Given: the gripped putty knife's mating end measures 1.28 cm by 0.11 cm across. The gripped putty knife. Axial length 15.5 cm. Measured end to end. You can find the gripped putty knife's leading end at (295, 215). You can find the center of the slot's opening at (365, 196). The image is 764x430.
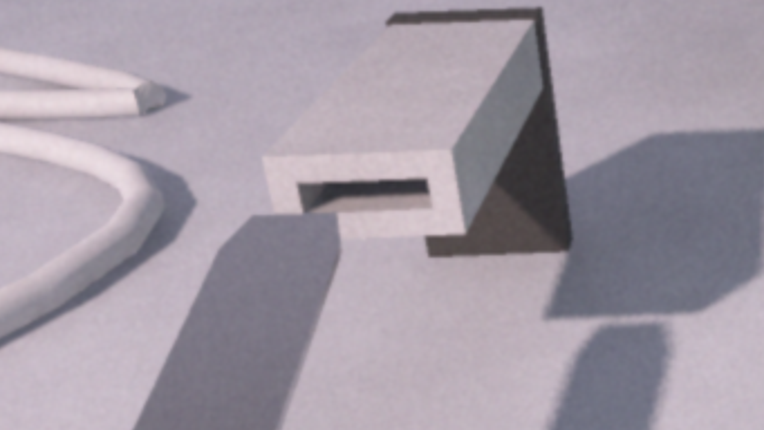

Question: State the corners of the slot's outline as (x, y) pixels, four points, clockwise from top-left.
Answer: (296, 183), (427, 177), (433, 209), (303, 214)

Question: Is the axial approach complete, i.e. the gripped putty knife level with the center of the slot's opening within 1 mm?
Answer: no

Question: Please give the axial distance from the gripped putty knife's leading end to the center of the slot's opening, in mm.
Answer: 12.2

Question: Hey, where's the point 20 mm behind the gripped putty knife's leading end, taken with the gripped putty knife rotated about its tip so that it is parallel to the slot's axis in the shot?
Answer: (237, 285)

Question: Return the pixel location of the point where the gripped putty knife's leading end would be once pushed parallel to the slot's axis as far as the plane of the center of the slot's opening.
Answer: (324, 179)

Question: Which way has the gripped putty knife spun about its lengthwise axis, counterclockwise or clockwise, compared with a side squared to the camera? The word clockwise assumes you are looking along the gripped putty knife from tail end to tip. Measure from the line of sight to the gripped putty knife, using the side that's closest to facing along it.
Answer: counterclockwise

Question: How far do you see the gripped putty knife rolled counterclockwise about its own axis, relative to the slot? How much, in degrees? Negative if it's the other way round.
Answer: -2

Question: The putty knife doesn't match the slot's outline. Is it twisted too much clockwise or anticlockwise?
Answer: clockwise

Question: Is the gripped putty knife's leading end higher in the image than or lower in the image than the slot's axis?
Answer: higher

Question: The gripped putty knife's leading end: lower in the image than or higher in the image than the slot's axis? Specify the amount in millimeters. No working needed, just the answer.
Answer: 2.1 mm higher

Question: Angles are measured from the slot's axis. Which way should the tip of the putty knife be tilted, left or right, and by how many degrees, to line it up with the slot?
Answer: Right, 4 degrees

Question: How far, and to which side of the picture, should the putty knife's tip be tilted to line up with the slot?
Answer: 4° to the right

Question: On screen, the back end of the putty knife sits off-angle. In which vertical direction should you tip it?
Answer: Up

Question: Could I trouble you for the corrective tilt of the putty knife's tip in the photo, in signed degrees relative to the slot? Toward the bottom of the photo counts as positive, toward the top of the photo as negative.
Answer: +7°

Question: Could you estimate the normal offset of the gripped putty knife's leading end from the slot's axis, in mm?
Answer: 4.9
